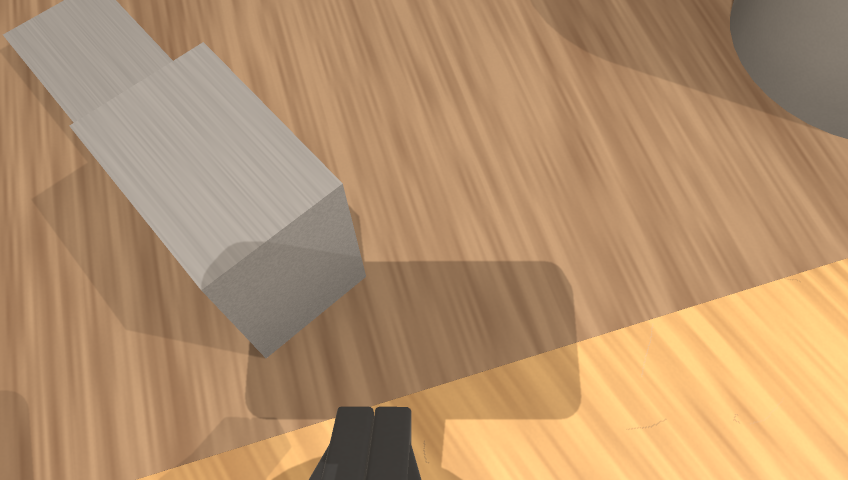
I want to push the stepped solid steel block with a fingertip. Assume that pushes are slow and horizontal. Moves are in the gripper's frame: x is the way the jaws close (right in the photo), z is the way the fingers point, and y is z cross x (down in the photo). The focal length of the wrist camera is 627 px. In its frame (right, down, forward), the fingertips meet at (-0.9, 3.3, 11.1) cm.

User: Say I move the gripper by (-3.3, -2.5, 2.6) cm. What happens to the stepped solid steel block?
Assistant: It slides along with almost no turn.
